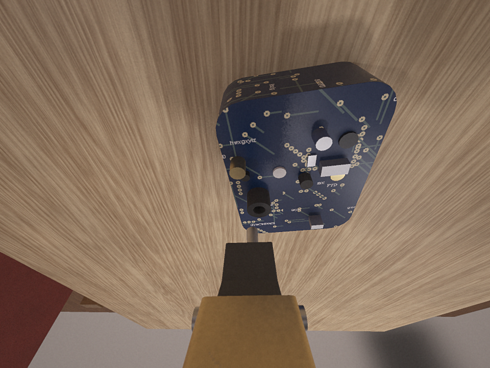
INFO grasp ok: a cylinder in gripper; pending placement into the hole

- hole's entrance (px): [259, 210]
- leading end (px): [252, 228]
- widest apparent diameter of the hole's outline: 12 px
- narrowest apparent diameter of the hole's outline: 7 px
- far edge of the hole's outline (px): [259, 213]
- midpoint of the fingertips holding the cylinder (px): [250, 261]
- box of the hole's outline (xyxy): [253, 206, 265, 213]
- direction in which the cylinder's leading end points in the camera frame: [0.00, -0.66, 0.75]
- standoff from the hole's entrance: 7 mm
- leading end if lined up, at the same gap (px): [259, 222]
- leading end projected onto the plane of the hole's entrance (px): [251, 216]
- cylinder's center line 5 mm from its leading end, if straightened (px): [252, 239]
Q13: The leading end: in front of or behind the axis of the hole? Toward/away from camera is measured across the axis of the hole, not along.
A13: behind
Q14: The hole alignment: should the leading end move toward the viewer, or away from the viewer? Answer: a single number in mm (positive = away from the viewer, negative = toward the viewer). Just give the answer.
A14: -5
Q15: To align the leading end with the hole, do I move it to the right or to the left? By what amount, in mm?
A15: 4 mm right
